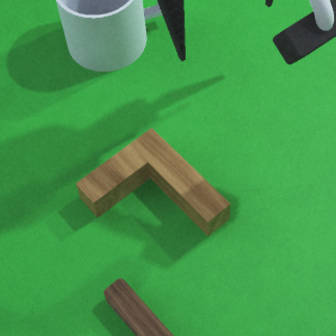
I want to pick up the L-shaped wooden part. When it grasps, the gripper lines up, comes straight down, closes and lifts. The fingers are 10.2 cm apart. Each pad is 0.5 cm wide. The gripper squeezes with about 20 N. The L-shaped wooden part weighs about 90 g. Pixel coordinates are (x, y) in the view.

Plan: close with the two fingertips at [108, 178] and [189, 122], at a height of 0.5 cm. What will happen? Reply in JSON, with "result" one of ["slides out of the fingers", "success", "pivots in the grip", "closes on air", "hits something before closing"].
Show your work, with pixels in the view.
Way in: a finger hits the L-shaped wooden part at [103, 169].
Answer: {"result": "hits something before closing"}
